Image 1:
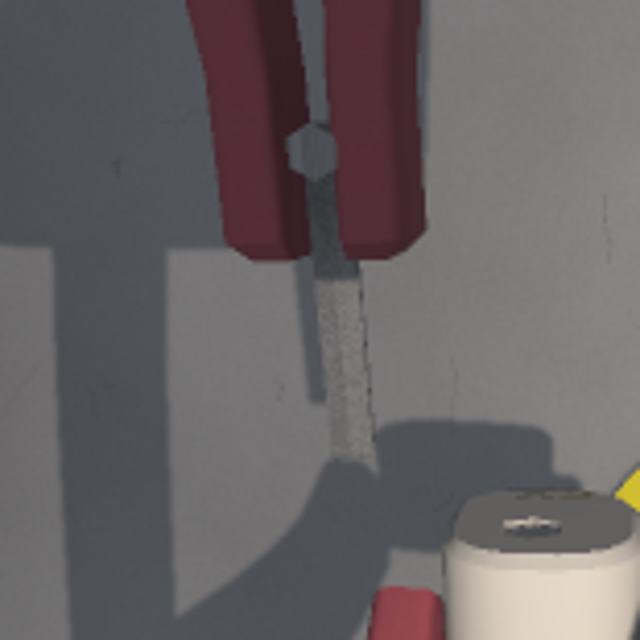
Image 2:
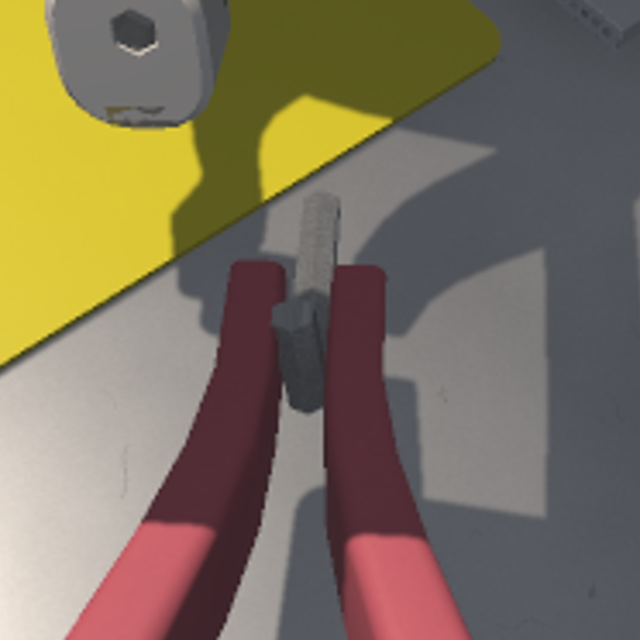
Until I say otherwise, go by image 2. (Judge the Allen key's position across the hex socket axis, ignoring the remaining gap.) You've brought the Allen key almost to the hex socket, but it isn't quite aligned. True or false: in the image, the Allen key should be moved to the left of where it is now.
True
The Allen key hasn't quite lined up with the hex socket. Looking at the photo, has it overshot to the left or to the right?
It has overshot to the right.
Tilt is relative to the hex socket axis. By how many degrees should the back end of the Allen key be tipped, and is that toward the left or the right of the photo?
3°, toward the left.
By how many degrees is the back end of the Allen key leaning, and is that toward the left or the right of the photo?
3°, toward the right.
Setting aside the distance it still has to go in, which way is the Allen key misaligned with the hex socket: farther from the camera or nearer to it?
Farther
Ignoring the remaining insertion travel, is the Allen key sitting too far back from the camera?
Yes.
